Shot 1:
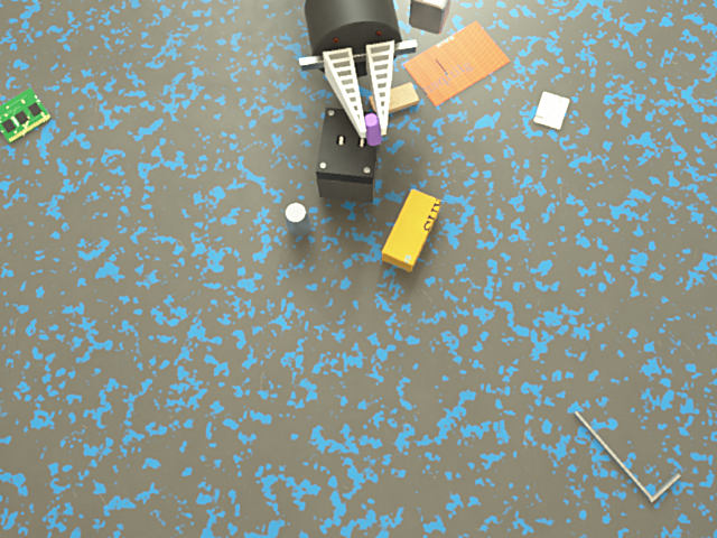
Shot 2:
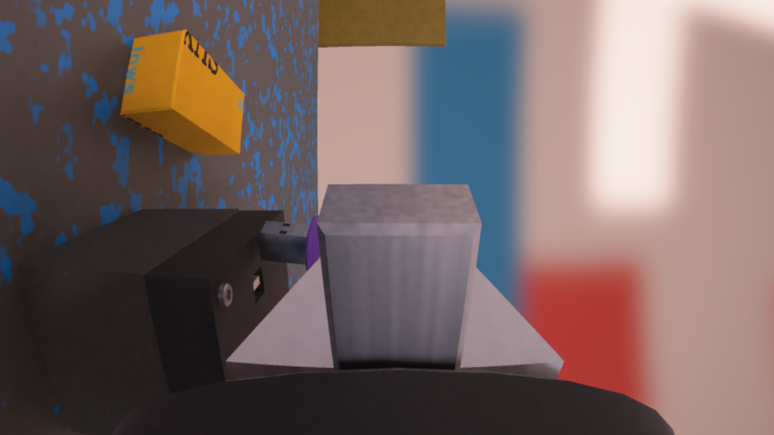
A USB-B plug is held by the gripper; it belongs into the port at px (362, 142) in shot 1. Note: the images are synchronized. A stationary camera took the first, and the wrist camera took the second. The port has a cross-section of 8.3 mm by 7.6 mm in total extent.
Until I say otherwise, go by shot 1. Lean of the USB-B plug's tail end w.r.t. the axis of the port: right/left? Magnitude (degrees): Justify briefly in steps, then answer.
Leading end at [375, 144]
30 mm back along its center line: [372, 126]
If it were straight, that would be at [375, 127]
The difference has a component of 3.4 px left
At about 1.27 px/mm, that's 3.4 / 1.27 = 2.7 mm
Its tail end leans asin(2.7 / 30) = 5° that way, so its leading end points right
So: Left, 5°
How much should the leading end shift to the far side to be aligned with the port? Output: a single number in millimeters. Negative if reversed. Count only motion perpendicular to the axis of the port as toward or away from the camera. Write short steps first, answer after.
Shot 1: leading end at [375, 144], port at [362, 142]
Shot 2: leading end at [263, 238], port at [258, 284]
Let g be the gap along the axis, d the offset away from shot 1's camera, and s the offset to the right in shot 1
s ≈ 11.0 mm
In shot 1 it looks -2.6 mm out along the axis: 0.46 g + 0.89 d - 0.02 s = -2.6
In shot 2 it looks 0.9 mm out along the axis: 0.95 g - 0.26 d - 0.15 s = 0.9
Solving: g = 1.7 mm, d = -3.6 mm
So: 3.6
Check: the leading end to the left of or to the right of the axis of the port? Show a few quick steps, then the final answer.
Leading end at [375, 144], port at [362, 142]
Gap along the axis ≈ 1.7 mm
Pushed straight in, it lands at [375, 145]
Its miss has a component of 13.3 px right
Scale that way ≈ 1.2 px/mm
Offset = 13.3 / 1.2 = 11.1 mm
So: Right
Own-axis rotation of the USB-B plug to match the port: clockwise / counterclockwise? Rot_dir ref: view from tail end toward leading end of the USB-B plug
Clockwise
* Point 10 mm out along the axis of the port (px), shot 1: [361, 136]
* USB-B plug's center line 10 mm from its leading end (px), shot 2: [302, 242]
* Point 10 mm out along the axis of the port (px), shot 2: [296, 285]
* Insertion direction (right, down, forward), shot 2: [-1.00, 0.00, 0.01]
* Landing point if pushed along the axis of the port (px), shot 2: [257, 238]
